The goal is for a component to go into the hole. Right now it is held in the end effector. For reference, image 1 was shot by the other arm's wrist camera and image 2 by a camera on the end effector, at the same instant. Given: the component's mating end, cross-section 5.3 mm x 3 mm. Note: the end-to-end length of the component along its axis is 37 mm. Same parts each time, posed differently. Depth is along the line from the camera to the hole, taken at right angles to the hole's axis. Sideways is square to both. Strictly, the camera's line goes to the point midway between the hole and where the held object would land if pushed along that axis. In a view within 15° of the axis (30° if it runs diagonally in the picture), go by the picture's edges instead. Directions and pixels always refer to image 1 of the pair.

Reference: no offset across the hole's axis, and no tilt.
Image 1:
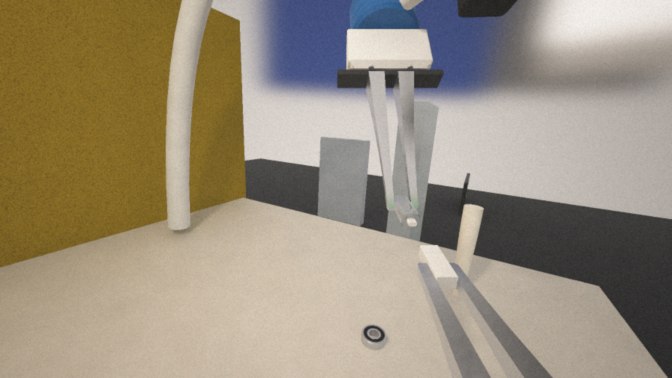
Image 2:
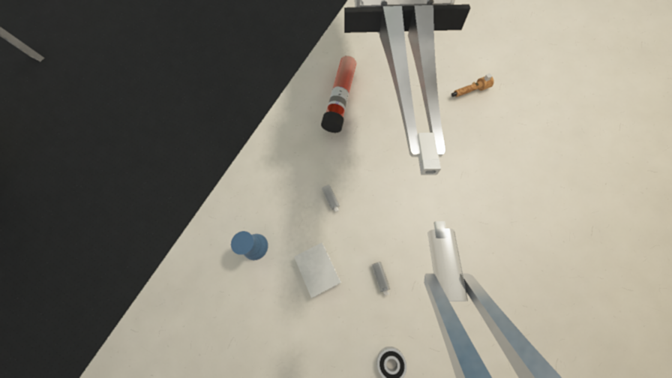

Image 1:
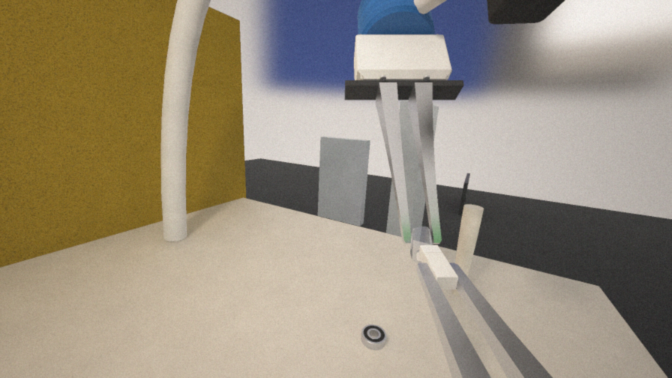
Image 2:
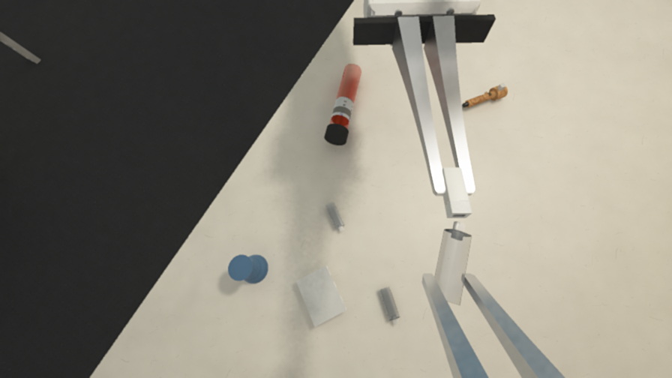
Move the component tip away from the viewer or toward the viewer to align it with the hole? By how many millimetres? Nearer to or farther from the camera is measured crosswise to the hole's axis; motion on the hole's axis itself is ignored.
Toward, 4 mm

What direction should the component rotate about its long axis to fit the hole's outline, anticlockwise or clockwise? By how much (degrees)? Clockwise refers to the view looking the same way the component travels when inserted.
Anticlockwise, 18°

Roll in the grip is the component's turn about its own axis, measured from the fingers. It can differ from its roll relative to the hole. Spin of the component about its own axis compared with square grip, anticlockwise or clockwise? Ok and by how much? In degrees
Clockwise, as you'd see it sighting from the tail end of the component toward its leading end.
Clockwise, 16°

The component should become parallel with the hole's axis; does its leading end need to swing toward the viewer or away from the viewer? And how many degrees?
Away, 17°

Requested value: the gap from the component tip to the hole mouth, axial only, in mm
2 mm

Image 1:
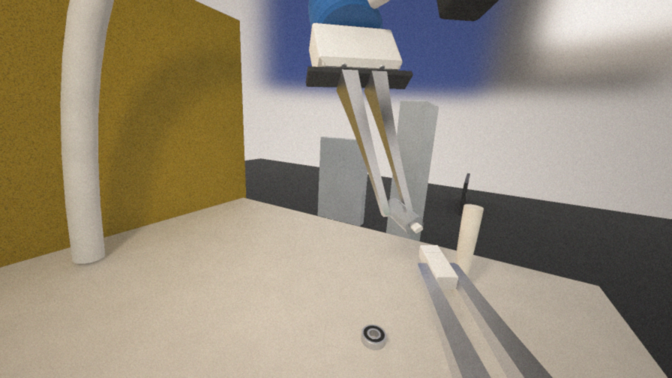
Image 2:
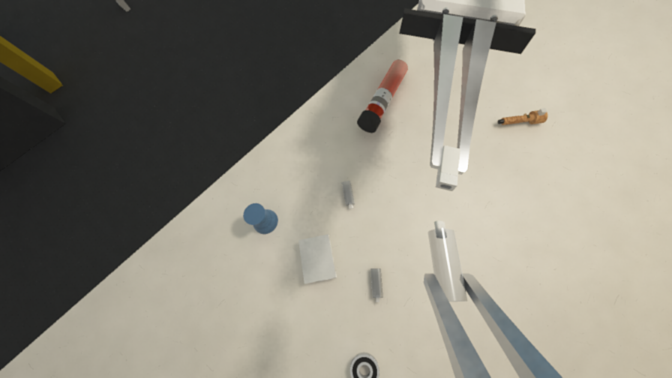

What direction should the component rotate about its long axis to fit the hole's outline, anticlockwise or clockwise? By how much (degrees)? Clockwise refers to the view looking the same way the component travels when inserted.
Anticlockwise, 26°

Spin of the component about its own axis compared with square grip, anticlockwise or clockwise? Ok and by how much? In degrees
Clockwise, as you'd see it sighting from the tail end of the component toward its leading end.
Clockwise, 27°

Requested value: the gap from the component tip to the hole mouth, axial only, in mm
21 mm

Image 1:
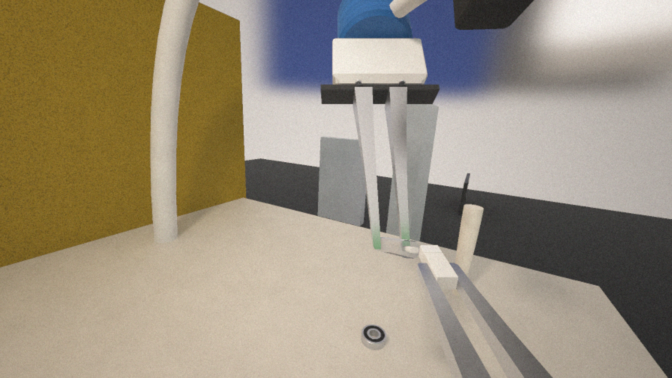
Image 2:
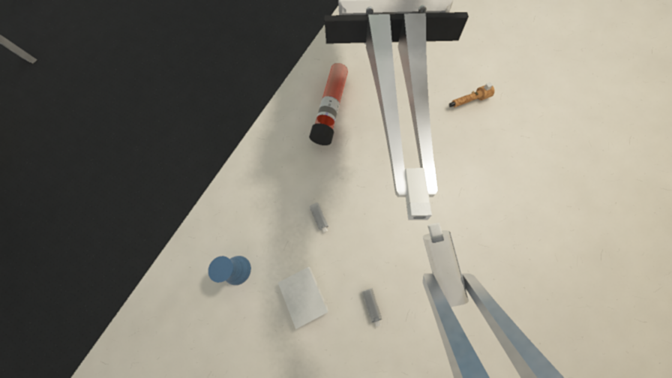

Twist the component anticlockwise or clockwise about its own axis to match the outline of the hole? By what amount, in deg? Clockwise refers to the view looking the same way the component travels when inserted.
Clockwise, 9°

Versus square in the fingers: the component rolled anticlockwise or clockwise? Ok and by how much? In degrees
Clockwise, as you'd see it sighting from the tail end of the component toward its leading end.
Anticlockwise, 5°

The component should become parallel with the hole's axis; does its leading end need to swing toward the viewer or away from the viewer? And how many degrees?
Away, 17°

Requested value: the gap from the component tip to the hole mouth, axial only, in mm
3 mm

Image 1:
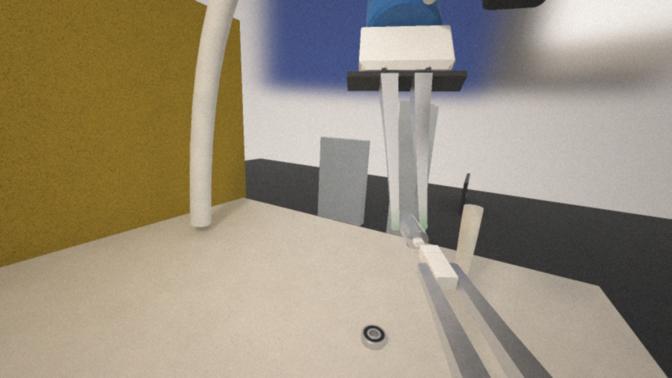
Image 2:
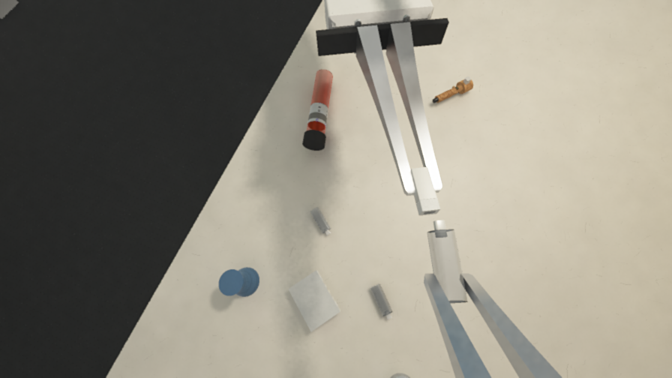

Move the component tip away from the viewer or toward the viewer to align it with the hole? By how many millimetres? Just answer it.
Away, 2 mm

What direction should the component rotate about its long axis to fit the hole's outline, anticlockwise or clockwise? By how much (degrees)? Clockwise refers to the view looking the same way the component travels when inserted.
Anticlockwise, 4°

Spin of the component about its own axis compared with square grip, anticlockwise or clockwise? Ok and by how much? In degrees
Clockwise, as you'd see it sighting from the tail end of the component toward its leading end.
Clockwise, 5°

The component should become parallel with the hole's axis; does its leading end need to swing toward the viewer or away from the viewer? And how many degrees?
Away, 9°

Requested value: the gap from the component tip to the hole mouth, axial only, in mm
5 mm
